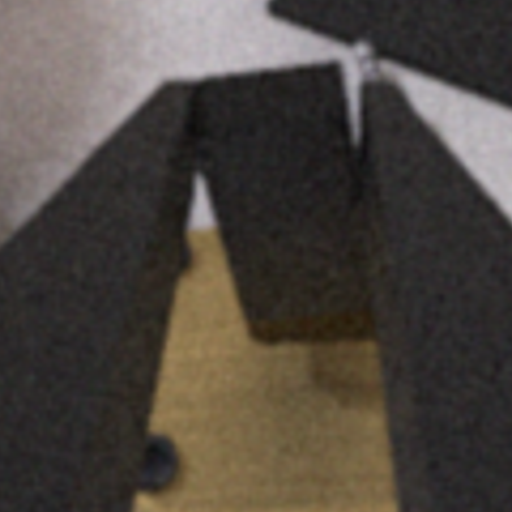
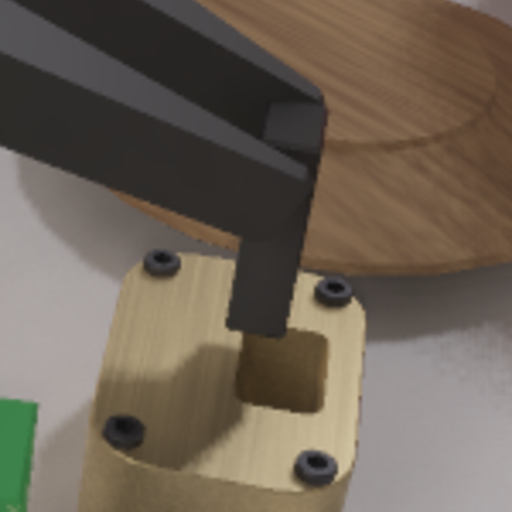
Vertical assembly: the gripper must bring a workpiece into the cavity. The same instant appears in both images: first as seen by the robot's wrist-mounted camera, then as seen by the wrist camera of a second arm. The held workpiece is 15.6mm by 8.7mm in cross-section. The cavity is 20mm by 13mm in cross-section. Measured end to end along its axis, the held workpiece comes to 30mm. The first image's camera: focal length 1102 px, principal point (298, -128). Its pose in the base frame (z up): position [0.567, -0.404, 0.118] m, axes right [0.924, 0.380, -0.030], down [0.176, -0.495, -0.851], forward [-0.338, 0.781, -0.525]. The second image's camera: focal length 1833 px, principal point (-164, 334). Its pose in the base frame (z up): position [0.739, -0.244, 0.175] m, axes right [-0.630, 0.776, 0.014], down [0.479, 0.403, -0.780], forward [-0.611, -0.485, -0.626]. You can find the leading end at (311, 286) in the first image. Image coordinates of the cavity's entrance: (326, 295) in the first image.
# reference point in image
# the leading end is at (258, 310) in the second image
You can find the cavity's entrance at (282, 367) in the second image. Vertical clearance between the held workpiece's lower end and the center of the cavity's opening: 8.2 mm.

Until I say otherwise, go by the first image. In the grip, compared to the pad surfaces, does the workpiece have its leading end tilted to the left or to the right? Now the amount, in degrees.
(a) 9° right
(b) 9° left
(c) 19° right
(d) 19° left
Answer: a
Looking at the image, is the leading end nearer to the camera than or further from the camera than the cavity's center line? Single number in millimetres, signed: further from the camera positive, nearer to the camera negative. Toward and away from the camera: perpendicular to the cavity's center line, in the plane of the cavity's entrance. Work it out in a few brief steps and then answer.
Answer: The first image: leading end at (311, 286), cavity at (326, 295)
The second image: leading end at (258, 310), cavity at (282, 367)
Let g be the gap along the axis, d the offset away from the first image's camera, and s the offset to the right in the first image
s ≈ -1.8 mm
In the first image it looks 1.0 mm out along the axis: 0.61 g + 0.8 d + 0.01 s = 1.0
In the second image it looks 7.4 mm out along the axis: 0.79 g + 0.02 d - 0.62 s = 7.4
Solving: g = 8.1 mm, d = -4.9 mm
=> -4.9
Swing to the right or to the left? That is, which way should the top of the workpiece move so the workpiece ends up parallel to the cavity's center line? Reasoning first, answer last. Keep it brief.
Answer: Leading end at (311, 286)
30 mm back along its center line: (266, 96)
If it were straight, that would be at (304, 92)
The difference has a component of 37.8 px to the left
At about 9.91 px/mm, that's 37.8 / 9.91 = 3.8 mm
Its top leans asin(3.8 / 30) = 7° that way, so its leading end points to the right
=> right
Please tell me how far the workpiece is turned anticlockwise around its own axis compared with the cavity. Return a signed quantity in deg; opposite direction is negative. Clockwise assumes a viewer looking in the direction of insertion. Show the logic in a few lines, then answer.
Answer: Across its leading end, its midline runs from (250, 292) to (373, 280)
Matched to the cavity, that would run from (250, 294) to (373, 278)
So it's rolled about 1° clockwise
=> -1
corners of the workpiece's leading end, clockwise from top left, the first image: (251, 266), (371, 253), (375, 308), (249, 320)
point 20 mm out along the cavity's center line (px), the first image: (323, 180)
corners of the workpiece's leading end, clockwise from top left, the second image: (238, 283), (288, 292), (280, 339), (228, 330)
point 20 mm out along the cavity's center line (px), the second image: (305, 258)
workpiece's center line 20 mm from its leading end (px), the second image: (282, 189)
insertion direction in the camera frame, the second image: [-0.01, 0.78, 0.63]
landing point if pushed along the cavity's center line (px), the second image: (250, 353)
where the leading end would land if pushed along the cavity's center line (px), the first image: (313, 331)
